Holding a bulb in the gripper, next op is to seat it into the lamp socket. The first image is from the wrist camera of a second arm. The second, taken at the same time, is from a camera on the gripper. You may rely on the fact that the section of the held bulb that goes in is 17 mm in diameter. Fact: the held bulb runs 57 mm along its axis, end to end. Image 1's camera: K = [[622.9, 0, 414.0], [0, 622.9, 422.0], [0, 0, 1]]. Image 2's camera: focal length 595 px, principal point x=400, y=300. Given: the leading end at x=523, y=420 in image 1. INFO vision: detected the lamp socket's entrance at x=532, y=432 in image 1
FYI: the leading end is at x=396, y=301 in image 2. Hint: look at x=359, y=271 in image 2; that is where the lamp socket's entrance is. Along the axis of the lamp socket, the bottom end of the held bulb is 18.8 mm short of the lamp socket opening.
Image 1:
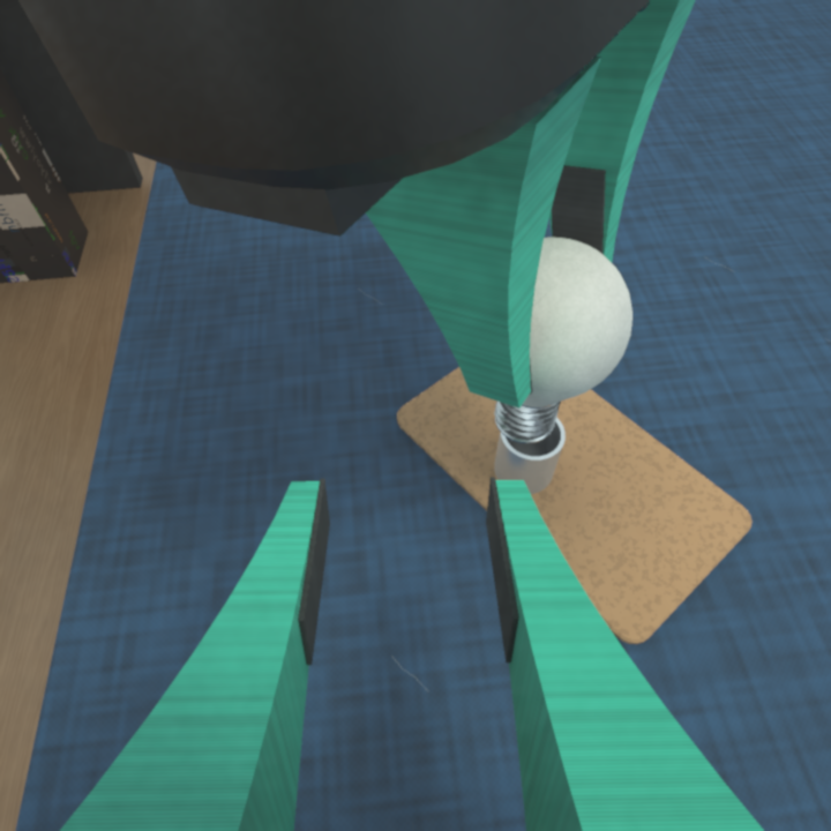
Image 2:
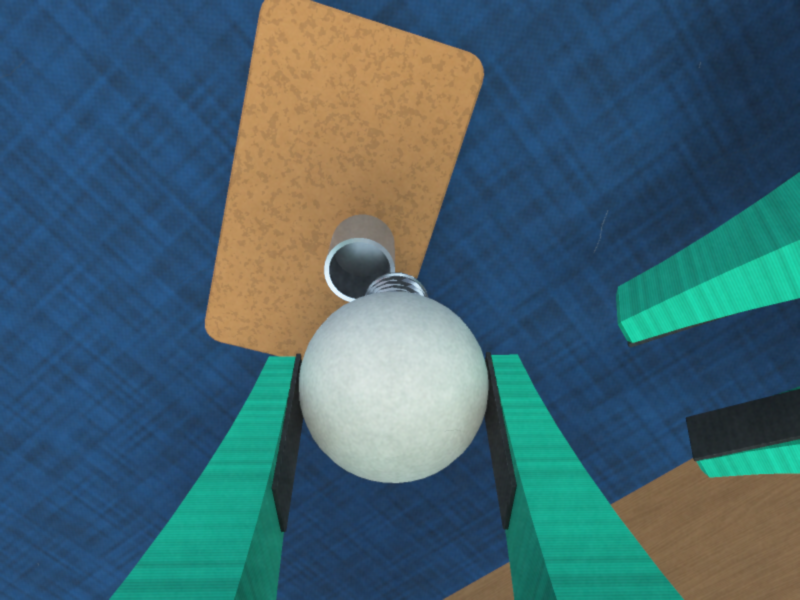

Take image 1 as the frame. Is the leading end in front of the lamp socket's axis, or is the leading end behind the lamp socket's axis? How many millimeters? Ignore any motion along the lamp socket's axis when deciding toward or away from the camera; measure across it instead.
10 mm in front
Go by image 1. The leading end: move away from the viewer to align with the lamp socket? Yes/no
yes
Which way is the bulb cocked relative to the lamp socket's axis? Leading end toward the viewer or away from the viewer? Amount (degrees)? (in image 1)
1 deg toward
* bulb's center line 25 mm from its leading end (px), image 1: x=537, y=360
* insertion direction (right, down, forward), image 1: [0.01, 0.57, 0.82]
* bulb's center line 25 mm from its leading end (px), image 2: x=394, y=350
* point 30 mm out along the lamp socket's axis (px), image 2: x=353, y=319
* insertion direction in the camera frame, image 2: [-0.01, -0.42, 0.91]
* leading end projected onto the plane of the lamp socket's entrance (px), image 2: x=396, y=273
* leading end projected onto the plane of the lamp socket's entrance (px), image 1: x=515, y=455
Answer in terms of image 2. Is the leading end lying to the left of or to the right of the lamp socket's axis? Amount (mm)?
10 mm right
